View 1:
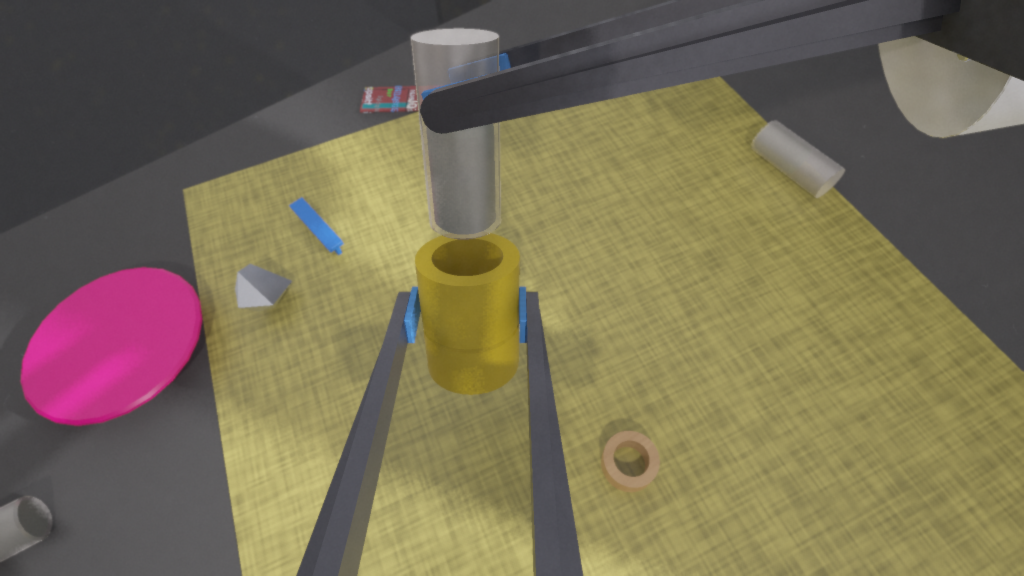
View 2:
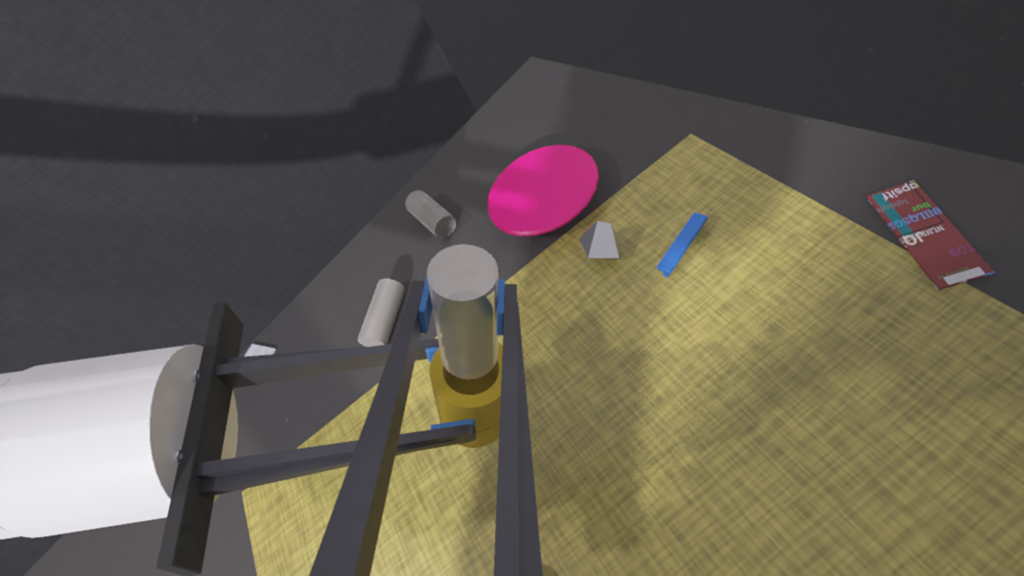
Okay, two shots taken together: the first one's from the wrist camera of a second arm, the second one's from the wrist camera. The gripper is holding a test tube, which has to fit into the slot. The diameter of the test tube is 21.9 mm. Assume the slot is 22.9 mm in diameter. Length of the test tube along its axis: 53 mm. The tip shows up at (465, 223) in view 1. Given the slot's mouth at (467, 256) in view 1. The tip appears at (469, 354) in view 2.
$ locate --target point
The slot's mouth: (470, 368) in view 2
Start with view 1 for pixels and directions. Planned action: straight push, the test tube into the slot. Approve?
Yes. It's lined up and straight, so slide it straight in.
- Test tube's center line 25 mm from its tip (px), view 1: (461, 144)
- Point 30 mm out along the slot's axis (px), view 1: (462, 167)
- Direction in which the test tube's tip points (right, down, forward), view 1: [0.00, 0.82, 0.57]
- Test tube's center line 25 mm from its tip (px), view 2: (466, 320)
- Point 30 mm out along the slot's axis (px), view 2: (467, 330)
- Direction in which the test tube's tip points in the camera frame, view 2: [-0.02, 0.59, 0.81]
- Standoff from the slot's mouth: 11.8 mm
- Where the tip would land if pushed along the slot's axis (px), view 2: (470, 368)
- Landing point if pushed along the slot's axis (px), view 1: (467, 256)
